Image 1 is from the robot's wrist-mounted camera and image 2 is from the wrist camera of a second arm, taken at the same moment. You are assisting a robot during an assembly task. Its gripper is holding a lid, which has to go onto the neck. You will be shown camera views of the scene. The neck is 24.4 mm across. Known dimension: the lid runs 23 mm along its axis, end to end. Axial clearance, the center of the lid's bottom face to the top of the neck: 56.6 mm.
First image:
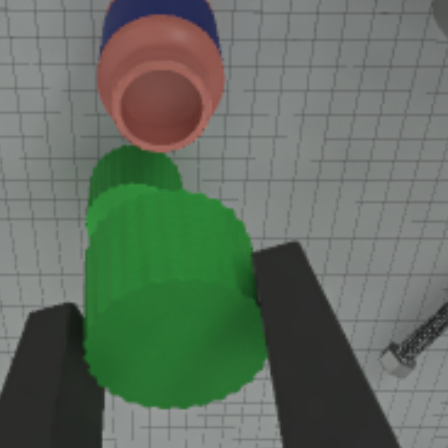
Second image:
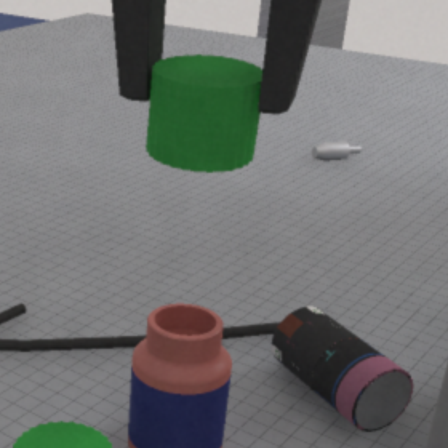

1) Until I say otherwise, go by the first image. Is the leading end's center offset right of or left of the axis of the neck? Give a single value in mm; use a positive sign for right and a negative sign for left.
0.8
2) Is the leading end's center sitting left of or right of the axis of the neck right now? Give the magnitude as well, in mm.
Right, 0.8 mm
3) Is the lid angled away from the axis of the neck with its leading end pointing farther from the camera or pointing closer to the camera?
Closer
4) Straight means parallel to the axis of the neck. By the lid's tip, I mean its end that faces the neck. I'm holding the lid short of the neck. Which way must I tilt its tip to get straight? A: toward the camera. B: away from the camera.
B
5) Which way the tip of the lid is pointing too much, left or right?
It points too much to the left.
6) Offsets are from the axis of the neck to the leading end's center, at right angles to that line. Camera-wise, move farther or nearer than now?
Nearer
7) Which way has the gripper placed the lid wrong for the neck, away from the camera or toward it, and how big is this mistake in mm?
Away from the camera, 1.8 mm.
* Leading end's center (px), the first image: [168, 257]
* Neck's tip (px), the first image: [161, 109]
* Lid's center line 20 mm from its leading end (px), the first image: [177, 334]
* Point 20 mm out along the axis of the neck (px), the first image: [162, 150]
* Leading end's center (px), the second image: [199, 151]
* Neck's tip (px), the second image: [185, 320]
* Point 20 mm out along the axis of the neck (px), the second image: [190, 264]
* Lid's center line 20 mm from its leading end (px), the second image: [207, 82]
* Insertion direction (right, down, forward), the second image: [0.00, 0.87, 0.49]
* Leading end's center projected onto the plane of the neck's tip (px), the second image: [184, 323]
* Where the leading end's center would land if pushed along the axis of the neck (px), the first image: [164, 115]
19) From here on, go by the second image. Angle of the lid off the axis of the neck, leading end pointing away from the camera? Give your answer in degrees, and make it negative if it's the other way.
3
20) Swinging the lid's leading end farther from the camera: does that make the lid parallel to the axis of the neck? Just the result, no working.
No
